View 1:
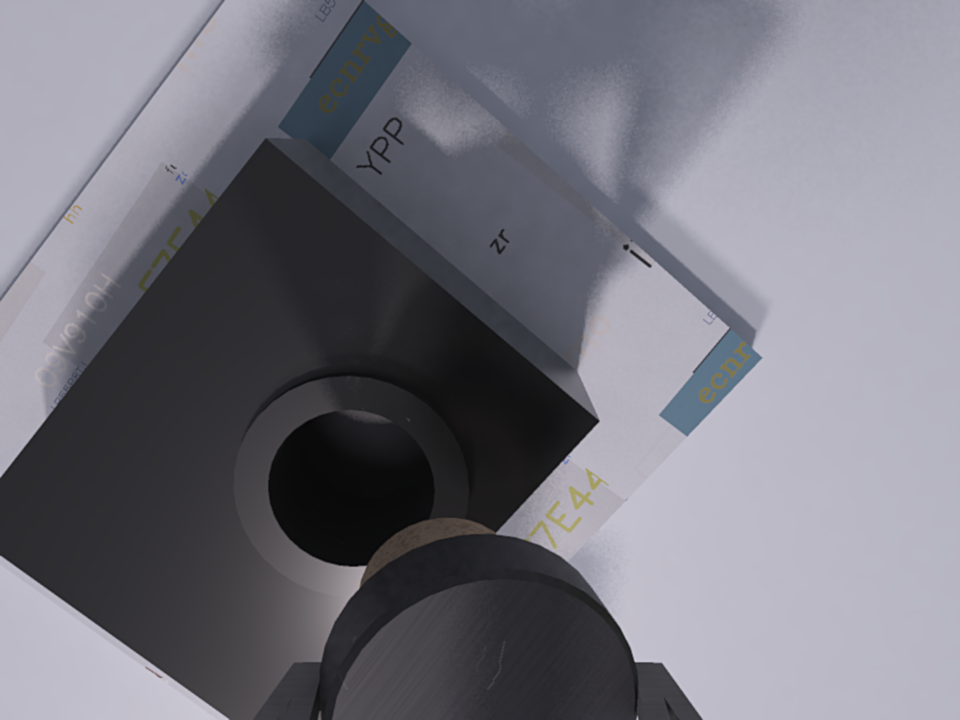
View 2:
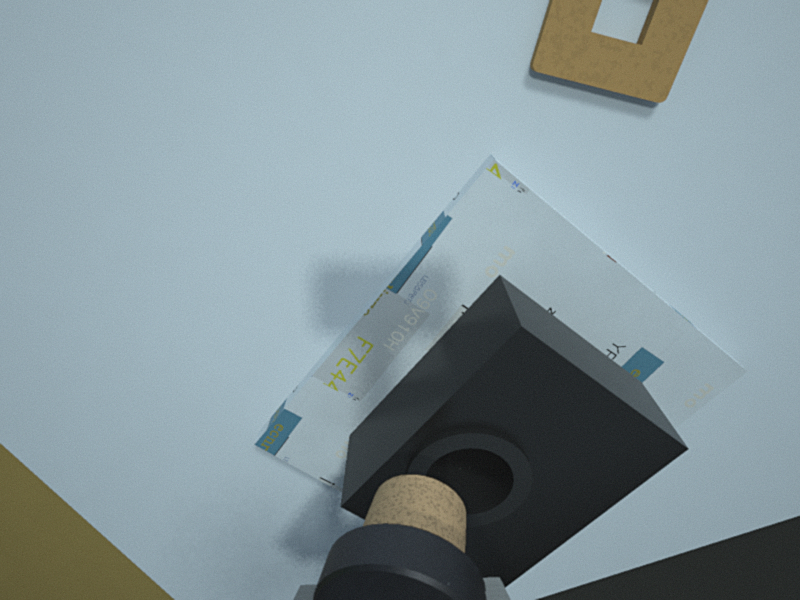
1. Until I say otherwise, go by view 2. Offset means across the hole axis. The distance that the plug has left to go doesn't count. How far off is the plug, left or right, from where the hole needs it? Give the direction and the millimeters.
17 mm left

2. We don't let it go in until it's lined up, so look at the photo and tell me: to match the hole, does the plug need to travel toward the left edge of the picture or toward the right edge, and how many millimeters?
Toward the right edge, 17 mm

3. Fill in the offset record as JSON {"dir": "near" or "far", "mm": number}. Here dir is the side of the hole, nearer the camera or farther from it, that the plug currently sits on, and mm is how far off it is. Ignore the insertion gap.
{"dir": "near", "mm": 12}

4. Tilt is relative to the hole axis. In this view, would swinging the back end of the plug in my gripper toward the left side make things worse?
Yes

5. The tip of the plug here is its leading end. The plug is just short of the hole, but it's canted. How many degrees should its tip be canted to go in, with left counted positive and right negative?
+12°

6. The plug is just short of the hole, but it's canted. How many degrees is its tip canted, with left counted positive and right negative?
-12°
